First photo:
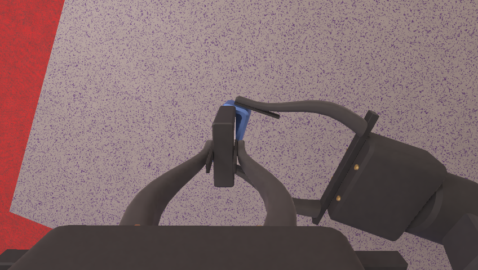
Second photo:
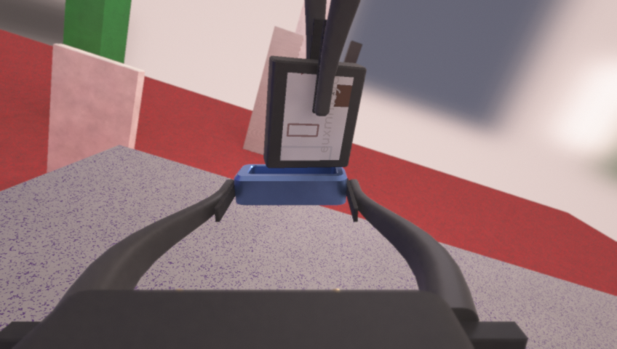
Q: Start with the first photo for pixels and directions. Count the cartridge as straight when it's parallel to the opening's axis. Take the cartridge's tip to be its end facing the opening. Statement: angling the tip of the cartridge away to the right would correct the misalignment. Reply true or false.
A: true
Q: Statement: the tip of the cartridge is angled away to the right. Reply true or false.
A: false
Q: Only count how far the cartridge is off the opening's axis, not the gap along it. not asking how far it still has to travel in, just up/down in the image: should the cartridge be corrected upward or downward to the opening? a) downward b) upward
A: a
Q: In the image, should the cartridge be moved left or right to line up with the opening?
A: Left
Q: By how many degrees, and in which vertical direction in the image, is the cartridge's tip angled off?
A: 4.3° down
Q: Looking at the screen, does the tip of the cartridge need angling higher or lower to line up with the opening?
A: Higher
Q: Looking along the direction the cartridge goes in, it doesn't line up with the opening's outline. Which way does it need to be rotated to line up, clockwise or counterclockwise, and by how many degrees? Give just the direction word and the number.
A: clockwise 16.4
